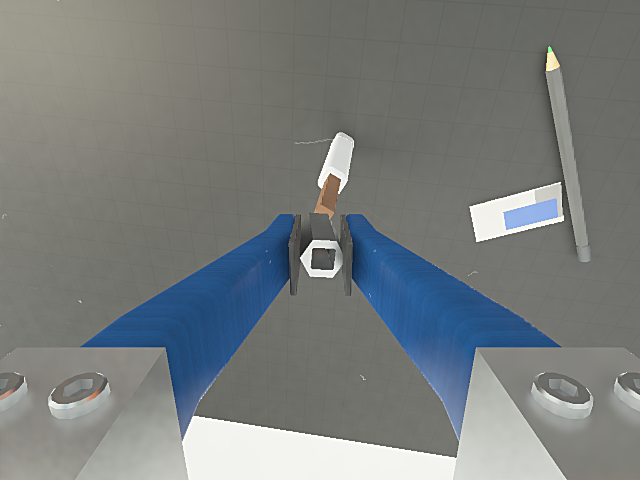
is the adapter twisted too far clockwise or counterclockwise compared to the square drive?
counterclockwise
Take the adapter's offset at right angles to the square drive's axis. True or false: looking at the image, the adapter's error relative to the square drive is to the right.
False
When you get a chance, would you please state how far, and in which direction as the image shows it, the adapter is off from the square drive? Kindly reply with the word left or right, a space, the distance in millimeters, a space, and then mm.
left 0.9 mm
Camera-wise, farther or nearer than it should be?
Nearer
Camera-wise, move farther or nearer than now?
Farther
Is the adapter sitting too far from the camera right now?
No
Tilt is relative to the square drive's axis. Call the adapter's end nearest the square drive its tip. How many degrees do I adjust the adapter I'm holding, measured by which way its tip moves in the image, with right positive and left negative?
9°
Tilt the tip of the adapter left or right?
Right
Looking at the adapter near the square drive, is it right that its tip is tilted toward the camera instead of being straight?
No
